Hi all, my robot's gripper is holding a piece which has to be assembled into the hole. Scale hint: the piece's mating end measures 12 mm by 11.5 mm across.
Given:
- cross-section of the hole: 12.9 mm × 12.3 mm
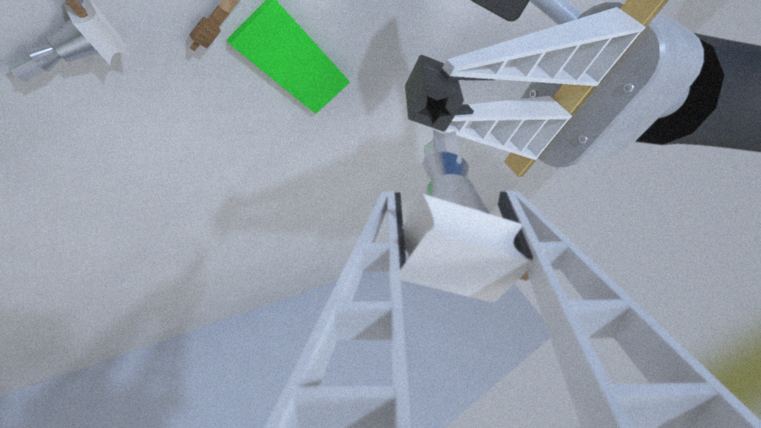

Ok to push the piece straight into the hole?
Yes. It's lined up and straight, so guide it straight in.

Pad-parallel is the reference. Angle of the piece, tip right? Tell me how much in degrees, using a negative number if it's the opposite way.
0
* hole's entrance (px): [435, 109]
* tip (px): [441, 142]
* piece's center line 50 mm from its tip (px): [461, 257]
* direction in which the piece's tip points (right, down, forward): [-0.01, -0.71, 0.71]
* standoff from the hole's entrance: 20.6 mm
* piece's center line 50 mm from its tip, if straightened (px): [462, 257]
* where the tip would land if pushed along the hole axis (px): [435, 109]
